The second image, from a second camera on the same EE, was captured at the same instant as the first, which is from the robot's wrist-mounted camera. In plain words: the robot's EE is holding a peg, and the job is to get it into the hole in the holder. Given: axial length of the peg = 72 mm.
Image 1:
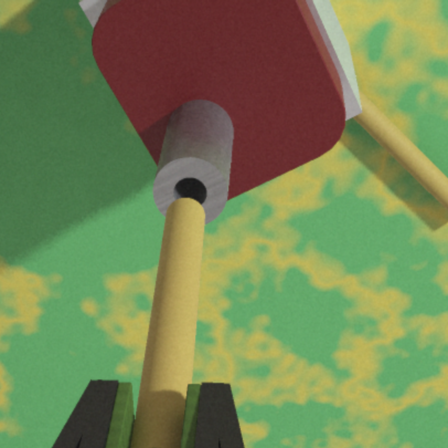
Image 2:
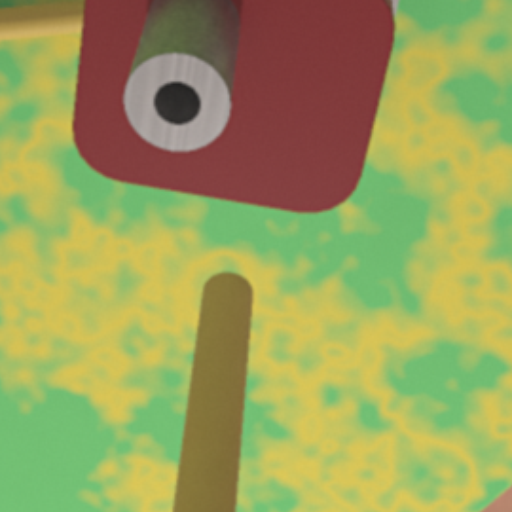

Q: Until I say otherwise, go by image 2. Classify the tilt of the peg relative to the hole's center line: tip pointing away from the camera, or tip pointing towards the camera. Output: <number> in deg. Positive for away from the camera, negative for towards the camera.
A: -2

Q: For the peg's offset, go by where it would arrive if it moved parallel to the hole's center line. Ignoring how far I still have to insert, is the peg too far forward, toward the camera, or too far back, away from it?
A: It's too far back.

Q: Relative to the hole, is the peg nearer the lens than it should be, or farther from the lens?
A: Farther
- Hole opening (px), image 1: [190, 193]
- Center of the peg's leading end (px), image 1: [185, 216]
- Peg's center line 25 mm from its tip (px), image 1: [177, 283]
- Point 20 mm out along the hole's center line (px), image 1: [183, 234]
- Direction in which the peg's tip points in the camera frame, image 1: [0.07, -0.63, 0.77]
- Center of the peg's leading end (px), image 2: [228, 293]
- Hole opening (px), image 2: [177, 103]
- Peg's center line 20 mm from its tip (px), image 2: [218, 376]
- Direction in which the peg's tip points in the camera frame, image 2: [0.00, -0.58, 0.81]
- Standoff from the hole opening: 41.1 mm
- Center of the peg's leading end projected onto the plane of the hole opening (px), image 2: [241, 165]
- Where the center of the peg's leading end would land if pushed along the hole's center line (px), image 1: [199, 129]
